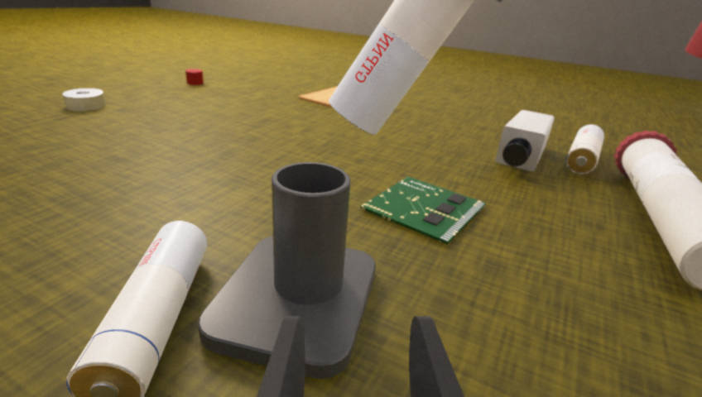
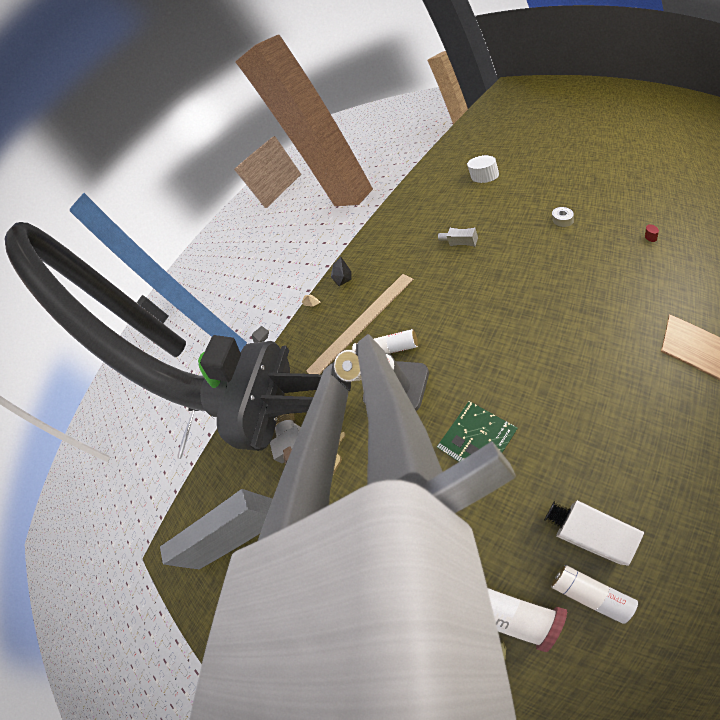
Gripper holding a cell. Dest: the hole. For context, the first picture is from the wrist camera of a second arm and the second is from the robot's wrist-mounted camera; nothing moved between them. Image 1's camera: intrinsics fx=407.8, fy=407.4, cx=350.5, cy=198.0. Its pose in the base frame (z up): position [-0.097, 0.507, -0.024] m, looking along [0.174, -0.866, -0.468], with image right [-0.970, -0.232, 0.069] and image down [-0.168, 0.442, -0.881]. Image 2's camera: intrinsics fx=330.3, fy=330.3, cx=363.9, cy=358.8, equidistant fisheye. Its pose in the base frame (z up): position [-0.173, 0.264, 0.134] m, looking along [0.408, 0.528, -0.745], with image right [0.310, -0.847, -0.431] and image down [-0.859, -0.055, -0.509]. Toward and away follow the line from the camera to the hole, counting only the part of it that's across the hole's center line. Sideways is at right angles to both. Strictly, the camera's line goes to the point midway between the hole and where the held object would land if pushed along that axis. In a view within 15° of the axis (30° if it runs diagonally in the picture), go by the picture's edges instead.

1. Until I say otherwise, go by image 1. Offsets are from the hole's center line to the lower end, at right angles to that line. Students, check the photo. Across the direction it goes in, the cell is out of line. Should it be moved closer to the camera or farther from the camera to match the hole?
Closer
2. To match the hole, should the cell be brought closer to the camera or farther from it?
Closer
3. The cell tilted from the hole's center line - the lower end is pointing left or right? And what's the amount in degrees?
Left, 30.8 degrees
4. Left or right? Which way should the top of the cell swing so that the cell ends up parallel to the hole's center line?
Left
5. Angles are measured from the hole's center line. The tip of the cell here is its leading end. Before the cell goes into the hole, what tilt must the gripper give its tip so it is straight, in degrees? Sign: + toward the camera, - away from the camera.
-3.6°
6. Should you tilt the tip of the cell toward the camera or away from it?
away
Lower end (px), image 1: (352, 117)
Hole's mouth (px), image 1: (311, 177)
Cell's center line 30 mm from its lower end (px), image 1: (410, 33)
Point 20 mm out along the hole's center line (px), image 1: (313, 114)
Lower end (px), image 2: (382, 365)
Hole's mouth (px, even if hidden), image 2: (380, 365)
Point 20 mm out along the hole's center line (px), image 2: (370, 352)
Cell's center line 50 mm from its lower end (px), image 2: (357, 365)
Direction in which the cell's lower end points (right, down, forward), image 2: [0.36, 0.01, 0.93]
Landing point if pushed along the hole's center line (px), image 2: (390, 375)
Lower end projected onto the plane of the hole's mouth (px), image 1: (348, 166)
